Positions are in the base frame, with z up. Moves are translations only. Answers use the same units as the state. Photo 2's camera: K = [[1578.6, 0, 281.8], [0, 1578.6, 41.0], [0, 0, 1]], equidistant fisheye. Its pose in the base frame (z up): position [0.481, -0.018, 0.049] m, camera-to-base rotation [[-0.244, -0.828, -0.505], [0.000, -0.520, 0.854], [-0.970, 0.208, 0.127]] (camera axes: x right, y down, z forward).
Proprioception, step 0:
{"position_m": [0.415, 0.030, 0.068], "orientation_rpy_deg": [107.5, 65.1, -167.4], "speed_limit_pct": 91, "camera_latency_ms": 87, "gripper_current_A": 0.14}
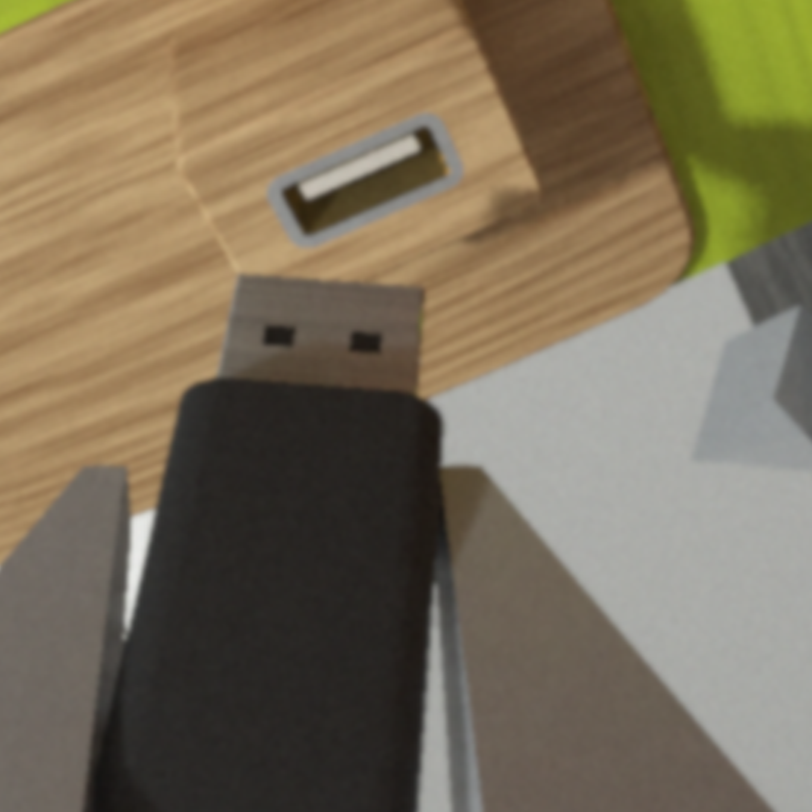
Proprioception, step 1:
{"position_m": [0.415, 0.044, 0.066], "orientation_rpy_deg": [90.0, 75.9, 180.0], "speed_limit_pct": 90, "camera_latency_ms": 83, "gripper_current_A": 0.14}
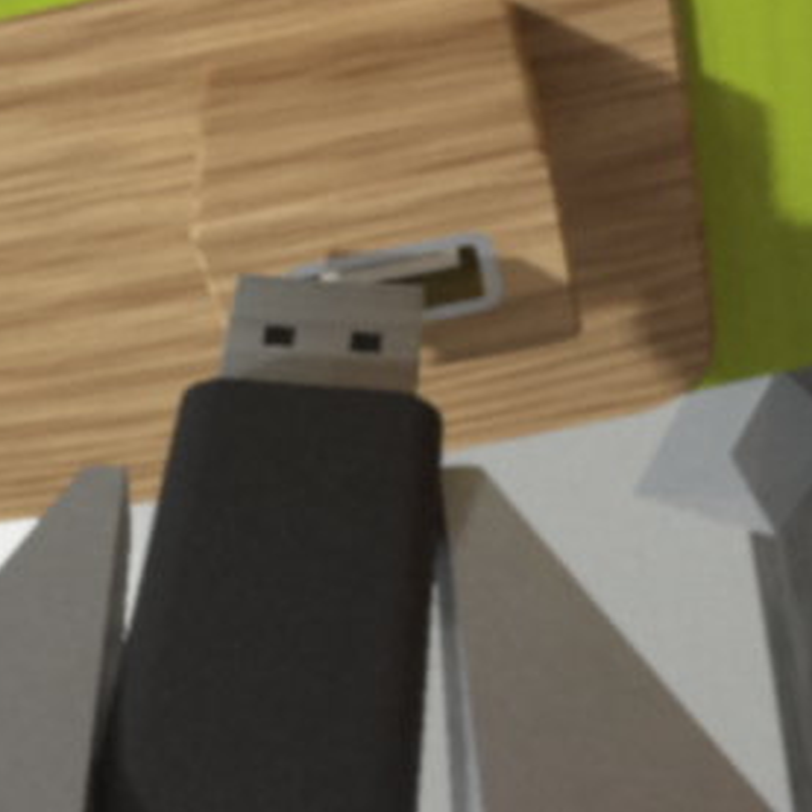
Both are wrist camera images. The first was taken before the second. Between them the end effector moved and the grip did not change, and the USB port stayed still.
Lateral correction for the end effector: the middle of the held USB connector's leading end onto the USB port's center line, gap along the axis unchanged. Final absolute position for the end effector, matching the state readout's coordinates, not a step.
[0.410, 0.044, 0.063]
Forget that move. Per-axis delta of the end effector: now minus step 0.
[0.000, 0.014, -0.002]
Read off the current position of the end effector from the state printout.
[0.415, 0.044, 0.066]
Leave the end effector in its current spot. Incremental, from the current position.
[0.000, 0.000, 0.000]
